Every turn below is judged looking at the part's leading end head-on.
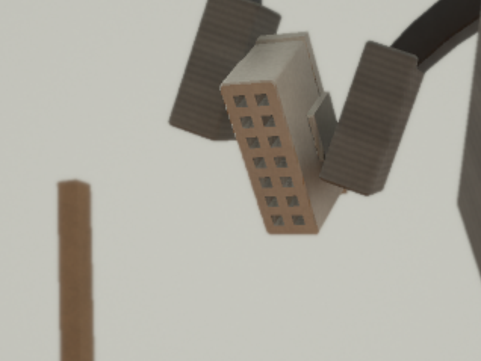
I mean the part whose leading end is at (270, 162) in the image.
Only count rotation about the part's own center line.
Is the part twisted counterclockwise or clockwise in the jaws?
counterclockwise
